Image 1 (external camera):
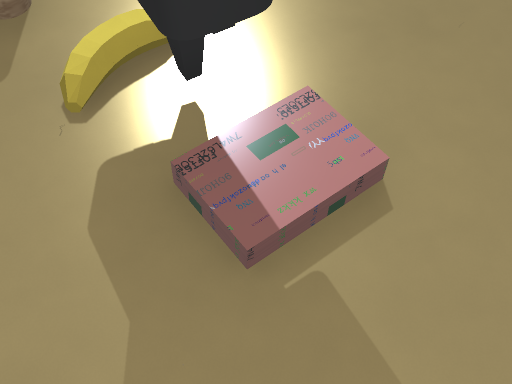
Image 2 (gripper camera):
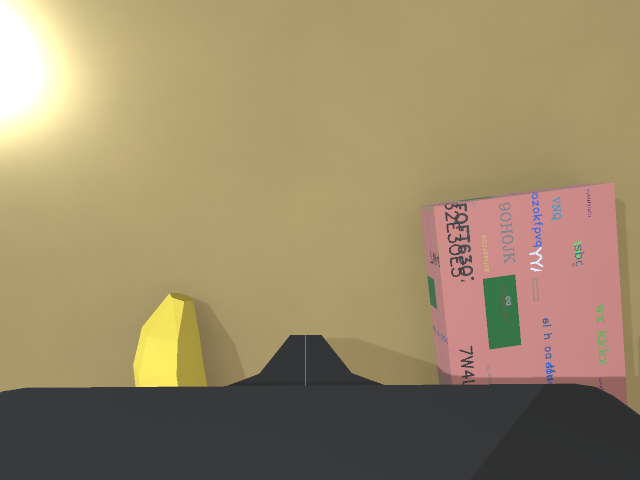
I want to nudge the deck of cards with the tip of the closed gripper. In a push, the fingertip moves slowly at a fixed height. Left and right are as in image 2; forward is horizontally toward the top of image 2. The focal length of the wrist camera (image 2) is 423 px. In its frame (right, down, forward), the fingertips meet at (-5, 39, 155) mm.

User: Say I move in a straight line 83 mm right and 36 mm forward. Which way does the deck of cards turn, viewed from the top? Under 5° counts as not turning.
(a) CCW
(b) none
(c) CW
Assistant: c

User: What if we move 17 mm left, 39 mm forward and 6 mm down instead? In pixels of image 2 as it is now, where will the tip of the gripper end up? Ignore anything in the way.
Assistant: (258, 239)

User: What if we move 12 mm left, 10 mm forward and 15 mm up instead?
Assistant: (268, 332)

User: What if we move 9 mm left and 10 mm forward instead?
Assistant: (282, 320)
